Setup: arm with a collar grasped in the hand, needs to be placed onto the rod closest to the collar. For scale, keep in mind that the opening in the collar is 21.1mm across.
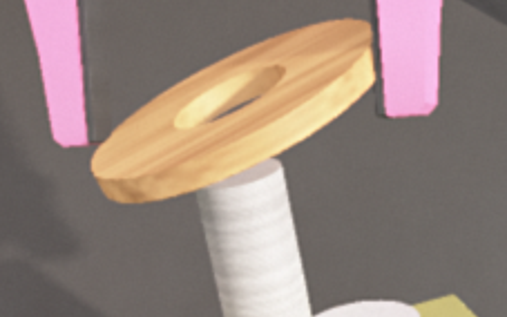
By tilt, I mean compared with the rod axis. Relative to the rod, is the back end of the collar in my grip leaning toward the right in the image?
No
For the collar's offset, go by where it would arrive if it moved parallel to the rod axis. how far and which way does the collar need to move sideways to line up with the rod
2.6 mm left
